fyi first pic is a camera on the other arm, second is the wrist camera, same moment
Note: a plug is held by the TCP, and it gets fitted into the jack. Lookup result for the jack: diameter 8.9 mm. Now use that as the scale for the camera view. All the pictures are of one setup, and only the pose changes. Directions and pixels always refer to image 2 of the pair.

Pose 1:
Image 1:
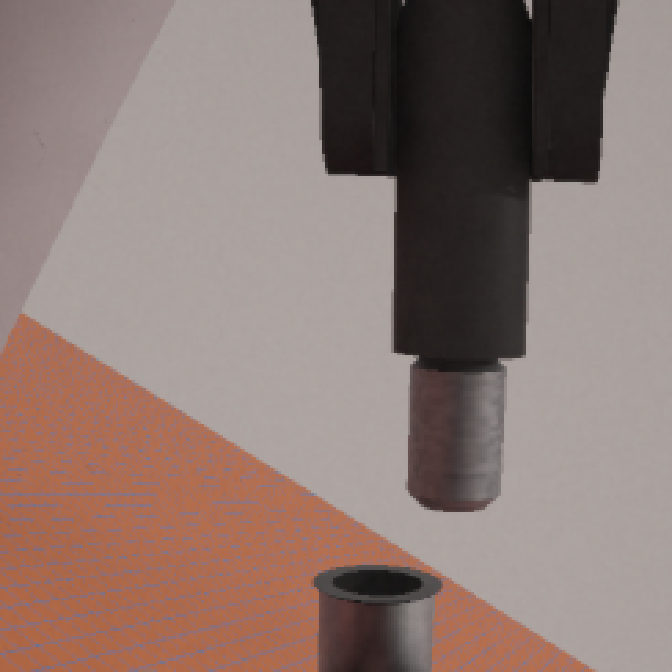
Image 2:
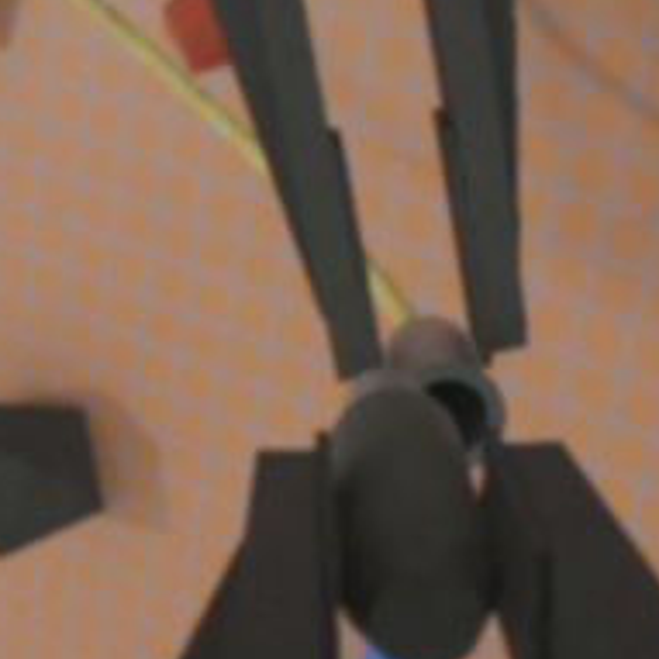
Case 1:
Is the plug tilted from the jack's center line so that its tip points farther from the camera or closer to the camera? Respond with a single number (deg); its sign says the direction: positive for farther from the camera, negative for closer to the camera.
0
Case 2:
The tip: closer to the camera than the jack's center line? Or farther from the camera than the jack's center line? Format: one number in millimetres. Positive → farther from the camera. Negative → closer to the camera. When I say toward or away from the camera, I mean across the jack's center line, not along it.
-6
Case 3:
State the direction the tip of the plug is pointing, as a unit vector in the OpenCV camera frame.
[0.01, -0.19, 0.98]

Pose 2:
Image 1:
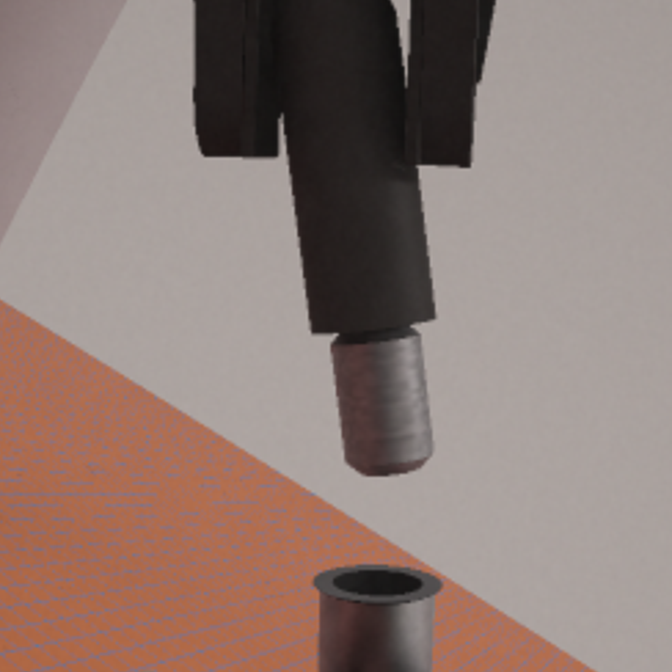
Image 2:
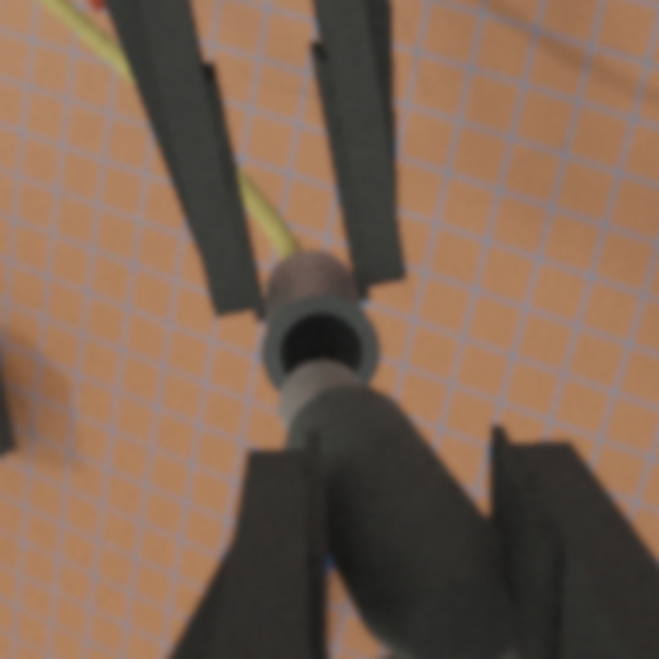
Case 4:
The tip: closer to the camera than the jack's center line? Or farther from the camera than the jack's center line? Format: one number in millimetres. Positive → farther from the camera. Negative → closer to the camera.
1
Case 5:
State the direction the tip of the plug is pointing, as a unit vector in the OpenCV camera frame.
[-0.17, -0.22, 0.96]
